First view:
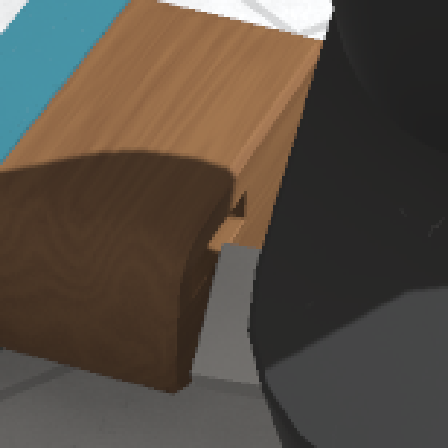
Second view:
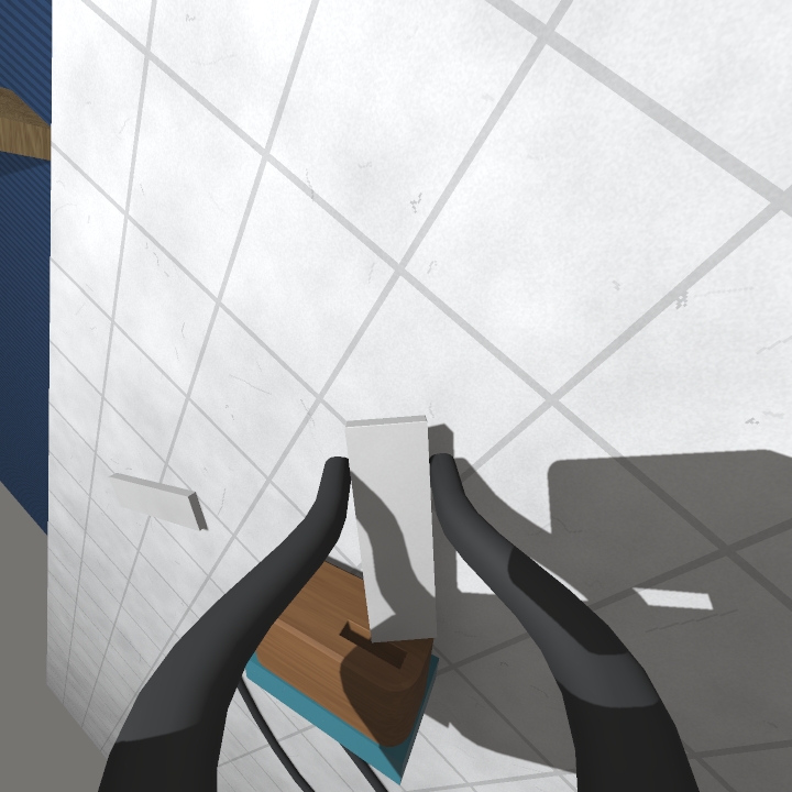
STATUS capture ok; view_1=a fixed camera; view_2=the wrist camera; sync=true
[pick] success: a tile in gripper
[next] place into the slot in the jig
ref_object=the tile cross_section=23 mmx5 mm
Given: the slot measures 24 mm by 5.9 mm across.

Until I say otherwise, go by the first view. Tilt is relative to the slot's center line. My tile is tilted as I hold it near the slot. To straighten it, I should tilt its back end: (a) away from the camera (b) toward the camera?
b
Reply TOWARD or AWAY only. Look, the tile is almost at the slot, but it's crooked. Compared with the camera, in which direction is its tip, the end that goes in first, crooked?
TOWARD
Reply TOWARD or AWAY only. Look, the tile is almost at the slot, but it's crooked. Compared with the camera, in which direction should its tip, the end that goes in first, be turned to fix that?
AWAY
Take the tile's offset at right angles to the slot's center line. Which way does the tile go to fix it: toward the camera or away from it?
Away from the camera, 2.6 mm.
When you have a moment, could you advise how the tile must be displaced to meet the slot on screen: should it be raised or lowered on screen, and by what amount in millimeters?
Raised, 11.0 mm
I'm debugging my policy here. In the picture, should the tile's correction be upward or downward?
Upward
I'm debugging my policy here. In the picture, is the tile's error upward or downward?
Downward
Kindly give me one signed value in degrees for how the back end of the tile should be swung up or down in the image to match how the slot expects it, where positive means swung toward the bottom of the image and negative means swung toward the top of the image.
+5°
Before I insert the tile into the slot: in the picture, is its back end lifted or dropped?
Lifted
